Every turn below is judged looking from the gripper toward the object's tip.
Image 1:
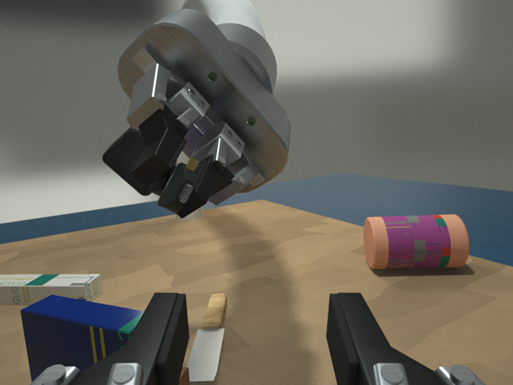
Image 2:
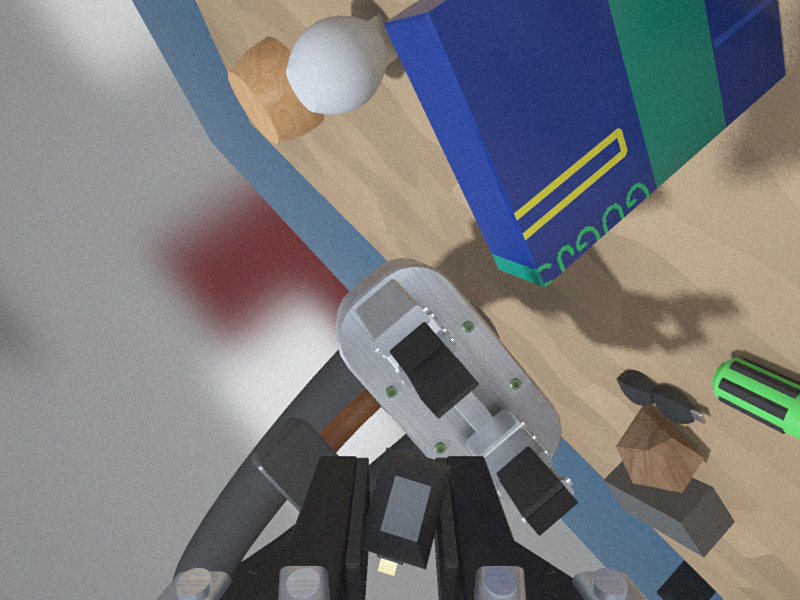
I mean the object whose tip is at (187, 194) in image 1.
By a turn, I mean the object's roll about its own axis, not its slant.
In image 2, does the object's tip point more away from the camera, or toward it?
Away
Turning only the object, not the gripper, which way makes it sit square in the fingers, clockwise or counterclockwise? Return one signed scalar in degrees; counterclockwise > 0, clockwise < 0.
16
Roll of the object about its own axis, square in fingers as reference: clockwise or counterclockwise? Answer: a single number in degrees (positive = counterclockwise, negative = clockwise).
-16
